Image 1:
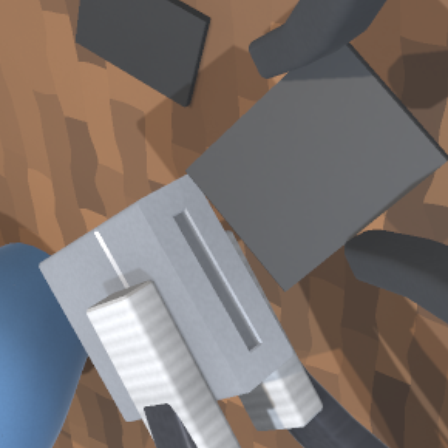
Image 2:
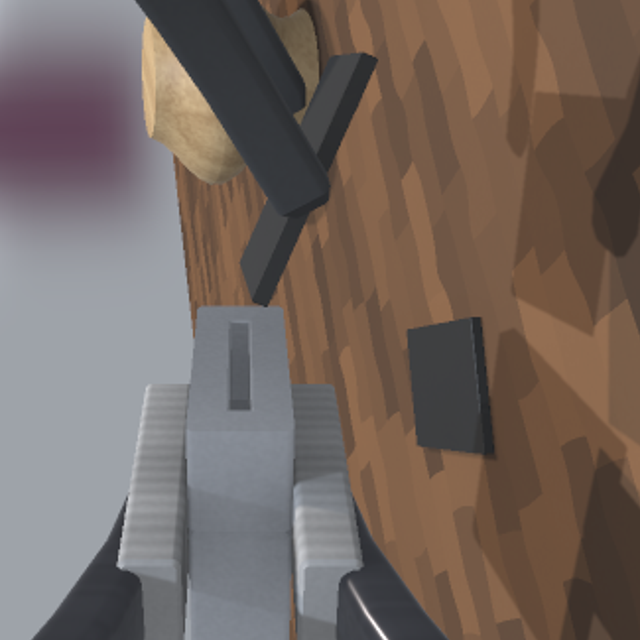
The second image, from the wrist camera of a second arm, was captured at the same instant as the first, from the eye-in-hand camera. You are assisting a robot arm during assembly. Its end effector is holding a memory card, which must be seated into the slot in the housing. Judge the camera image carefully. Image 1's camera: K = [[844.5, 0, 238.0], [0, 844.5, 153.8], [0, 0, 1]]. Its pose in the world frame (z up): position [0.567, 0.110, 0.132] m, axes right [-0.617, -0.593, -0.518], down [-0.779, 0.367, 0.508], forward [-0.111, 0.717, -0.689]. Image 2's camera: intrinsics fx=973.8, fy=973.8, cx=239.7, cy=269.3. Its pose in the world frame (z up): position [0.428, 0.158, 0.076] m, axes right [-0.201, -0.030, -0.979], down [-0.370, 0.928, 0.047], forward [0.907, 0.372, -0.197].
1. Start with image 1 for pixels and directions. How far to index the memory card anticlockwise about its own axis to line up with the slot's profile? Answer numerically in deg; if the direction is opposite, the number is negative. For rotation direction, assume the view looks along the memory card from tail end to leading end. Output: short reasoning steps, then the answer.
Across its leading end, its midline runs from [187, 169] to [286, 290]
Matched to the slot, that would run from [188, 169] to [286, 291]
So it's rolled about 1° anticlockwise
Final answer: -1

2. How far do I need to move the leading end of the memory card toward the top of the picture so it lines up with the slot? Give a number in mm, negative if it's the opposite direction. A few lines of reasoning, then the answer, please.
Leading end at [236, 229], slot at [217, 279]
Gap along the axis ≈ 8.4 mm
Pushed straight in, it lands at [206, 244]
Its miss has a component of 36.8 px toward the top of the picture
Scale that way ≈ 6.28 px/mm
Offset = 36.8 / 6.28 = 5.9 mm
Final answer: -5.9

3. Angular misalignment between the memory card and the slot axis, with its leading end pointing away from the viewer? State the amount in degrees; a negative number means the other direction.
-23

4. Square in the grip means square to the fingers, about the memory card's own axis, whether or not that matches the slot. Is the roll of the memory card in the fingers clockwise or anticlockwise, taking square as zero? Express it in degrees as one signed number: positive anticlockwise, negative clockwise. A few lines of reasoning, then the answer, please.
Across its leading end, its midline runs from [187, 169] to [286, 290]
Square in the fingers, that would run from [184, 171] to [289, 287]
So it's rolled about 6° clockwise
Final answer: -6

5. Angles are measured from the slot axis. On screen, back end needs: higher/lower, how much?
Lower, 14°

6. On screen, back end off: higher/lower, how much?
Higher, 14°
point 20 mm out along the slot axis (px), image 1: [296, 245]
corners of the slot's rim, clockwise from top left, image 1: [174, 216], [185, 210], [260, 342], [250, 350]
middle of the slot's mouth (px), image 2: [240, 360]
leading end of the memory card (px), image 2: [251, 283]
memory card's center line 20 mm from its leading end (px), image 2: [313, 144]
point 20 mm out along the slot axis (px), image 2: [240, 215]
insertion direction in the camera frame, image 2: [0.00, 0.93, 0.38]
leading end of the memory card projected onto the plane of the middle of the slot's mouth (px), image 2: [251, 341]
